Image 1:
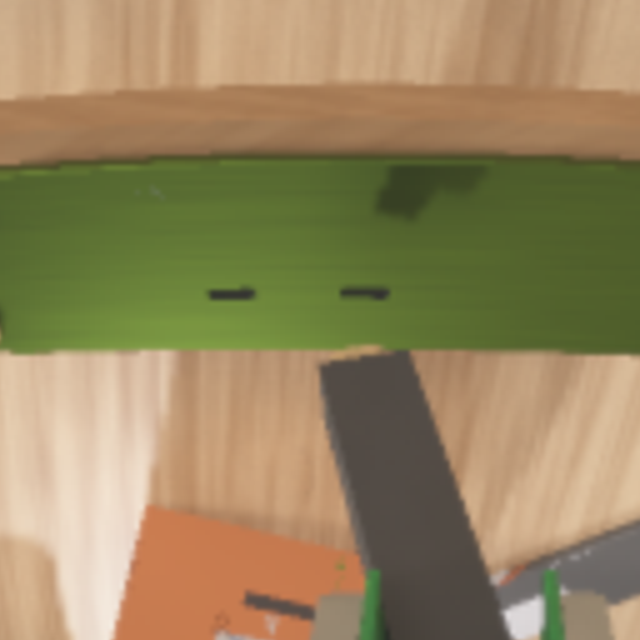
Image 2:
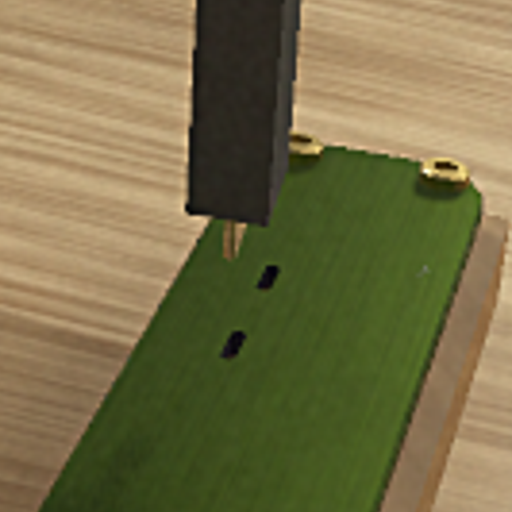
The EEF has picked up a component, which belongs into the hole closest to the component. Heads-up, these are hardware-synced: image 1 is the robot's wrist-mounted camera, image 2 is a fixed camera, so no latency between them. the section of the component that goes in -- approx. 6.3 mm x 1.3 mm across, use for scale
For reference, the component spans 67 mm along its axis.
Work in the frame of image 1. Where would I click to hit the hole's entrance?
(364, 293)

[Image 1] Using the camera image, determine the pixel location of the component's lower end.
(355, 351)

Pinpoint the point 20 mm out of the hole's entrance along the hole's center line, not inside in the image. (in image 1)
(354, 387)

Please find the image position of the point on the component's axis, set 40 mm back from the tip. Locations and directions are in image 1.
(426, 584)

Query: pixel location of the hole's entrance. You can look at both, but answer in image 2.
(233, 345)

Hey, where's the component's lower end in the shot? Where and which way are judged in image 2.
(234, 241)

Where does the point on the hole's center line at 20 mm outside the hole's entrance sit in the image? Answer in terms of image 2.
(254, 163)

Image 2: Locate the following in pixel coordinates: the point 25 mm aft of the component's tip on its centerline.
(247, 32)

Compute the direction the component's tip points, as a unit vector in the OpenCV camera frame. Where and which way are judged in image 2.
[-0.13, 0.79, 0.59]

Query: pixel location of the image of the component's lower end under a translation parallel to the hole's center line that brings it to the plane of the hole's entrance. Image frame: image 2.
(222, 341)

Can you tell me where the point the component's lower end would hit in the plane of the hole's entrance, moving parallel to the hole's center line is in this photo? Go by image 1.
(361, 301)

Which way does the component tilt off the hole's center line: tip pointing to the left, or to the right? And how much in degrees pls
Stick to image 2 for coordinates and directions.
Right, 2°

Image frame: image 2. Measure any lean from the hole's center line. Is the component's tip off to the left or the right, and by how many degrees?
The right, 2°

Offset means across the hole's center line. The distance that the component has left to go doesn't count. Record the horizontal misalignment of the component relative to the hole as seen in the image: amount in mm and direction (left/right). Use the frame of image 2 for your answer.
1.1 mm left

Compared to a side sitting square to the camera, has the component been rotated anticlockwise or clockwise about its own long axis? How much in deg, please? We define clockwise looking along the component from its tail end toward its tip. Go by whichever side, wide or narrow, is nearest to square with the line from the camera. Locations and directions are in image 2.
Unclear from this view: probably between 13° clockwise and 15° anticlockwise. I'd look again from closer, or from another side.

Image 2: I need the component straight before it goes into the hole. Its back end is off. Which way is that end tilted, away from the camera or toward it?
Toward the camera.

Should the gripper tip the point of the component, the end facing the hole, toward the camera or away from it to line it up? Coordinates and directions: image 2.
Toward the camera

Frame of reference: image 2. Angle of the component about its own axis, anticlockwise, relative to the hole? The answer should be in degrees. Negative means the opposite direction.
+1

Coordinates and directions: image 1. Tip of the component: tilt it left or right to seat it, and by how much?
Right by 14°
